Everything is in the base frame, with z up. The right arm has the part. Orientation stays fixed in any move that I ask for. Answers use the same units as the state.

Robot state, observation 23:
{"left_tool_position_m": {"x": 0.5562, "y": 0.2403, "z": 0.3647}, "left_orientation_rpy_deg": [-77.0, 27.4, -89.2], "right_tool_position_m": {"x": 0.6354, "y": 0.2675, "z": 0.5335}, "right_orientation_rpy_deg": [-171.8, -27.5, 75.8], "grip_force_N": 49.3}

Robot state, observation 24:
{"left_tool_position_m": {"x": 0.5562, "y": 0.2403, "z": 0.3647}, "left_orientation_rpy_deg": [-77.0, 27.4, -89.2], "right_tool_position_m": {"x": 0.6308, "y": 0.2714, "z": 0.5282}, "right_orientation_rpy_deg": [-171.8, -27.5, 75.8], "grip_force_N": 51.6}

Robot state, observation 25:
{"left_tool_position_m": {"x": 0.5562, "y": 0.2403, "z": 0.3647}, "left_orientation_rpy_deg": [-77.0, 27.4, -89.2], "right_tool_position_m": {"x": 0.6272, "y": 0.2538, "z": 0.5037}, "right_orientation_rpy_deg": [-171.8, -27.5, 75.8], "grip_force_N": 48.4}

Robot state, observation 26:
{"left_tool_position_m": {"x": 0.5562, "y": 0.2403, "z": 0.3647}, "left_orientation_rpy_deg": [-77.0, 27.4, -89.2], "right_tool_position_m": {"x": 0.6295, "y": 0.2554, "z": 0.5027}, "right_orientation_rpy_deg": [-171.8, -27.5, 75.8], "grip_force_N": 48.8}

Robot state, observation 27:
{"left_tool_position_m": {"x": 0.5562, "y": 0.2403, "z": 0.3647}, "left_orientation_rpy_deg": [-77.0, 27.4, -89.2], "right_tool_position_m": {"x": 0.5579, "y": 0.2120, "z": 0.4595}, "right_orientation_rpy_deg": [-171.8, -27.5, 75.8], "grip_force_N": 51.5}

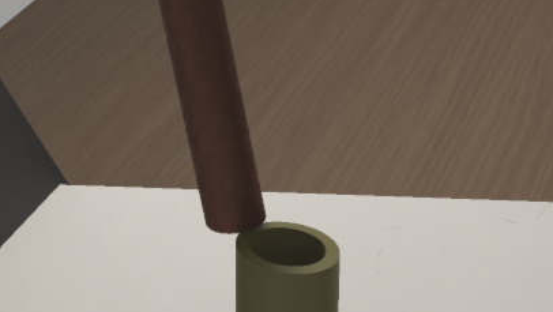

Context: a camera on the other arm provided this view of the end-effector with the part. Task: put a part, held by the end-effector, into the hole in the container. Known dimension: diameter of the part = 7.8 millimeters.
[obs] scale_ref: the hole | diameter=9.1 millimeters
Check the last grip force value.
51.5 N

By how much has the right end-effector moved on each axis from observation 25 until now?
{"x": -0.0693, "y": -0.0418, "z": -0.0442}

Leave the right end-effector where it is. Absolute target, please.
{"x": 0.5579, "y": 0.2120, "z": 0.4595}
